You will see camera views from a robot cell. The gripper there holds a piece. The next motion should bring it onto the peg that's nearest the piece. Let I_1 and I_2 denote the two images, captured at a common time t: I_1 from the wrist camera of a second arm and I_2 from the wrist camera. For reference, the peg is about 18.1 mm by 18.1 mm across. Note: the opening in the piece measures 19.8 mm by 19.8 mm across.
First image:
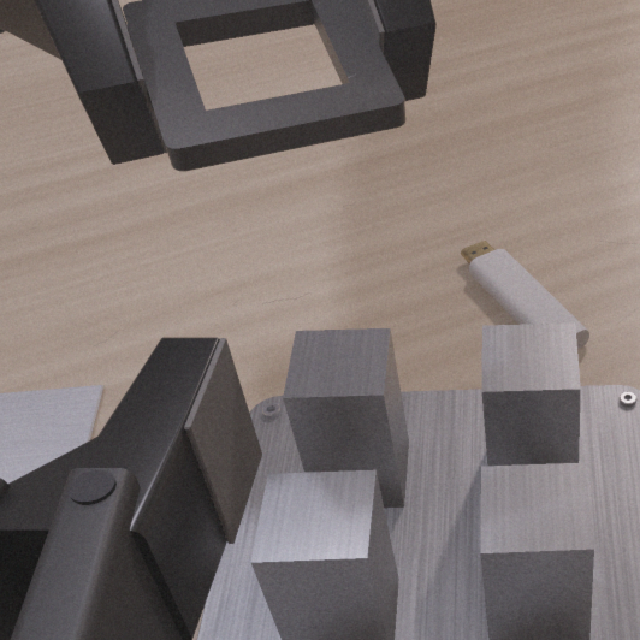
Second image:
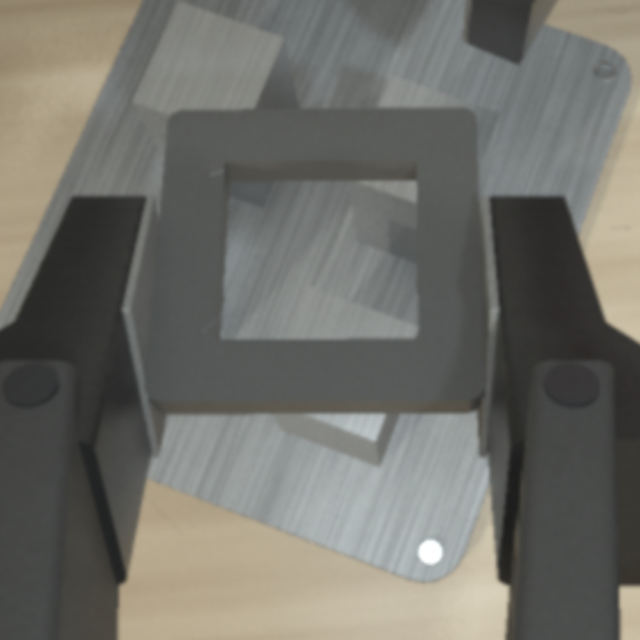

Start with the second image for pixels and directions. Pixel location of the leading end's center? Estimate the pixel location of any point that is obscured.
(321, 265)
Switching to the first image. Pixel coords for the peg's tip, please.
(338, 361)
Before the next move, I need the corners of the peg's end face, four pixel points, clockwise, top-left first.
(295, 330), (390, 328), (383, 395), (282, 398)
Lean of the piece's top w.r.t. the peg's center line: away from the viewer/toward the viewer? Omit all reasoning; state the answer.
Toward
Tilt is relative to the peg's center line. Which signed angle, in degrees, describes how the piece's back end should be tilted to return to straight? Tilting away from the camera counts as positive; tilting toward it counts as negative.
+10°
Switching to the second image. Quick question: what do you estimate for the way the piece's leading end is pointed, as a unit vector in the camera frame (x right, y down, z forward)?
[0.02, 0.40, 0.92]
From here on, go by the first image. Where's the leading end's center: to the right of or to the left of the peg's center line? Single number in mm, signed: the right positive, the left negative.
-1
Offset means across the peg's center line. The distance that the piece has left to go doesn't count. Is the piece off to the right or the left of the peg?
It's off to the left.
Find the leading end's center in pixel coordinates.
(266, 76)
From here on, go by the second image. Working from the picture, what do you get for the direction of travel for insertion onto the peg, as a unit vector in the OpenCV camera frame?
[0.01, 0.23, 0.97]
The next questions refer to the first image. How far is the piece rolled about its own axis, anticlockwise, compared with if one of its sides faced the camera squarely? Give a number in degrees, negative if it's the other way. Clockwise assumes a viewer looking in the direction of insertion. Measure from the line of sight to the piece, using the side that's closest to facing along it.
7
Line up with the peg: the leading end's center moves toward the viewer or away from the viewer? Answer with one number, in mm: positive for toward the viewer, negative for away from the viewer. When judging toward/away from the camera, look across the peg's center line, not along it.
1
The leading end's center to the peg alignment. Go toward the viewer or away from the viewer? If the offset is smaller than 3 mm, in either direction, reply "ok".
ok
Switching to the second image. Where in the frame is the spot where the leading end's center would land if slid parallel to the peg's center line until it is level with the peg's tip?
(346, 370)
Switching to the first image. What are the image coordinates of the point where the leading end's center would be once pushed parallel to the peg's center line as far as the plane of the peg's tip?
(331, 359)
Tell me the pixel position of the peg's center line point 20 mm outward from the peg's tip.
(319, 277)
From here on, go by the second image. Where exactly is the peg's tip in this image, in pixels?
(339, 362)
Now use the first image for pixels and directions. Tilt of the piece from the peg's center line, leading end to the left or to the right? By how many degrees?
Left, 2°
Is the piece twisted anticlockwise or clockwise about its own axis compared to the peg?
Anticlockwise
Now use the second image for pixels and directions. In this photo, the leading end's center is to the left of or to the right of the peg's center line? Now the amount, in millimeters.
Right, 1 mm
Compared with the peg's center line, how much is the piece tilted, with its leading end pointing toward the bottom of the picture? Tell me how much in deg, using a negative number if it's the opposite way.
10
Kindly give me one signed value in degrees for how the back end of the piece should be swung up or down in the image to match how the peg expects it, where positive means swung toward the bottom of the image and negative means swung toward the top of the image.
+10°
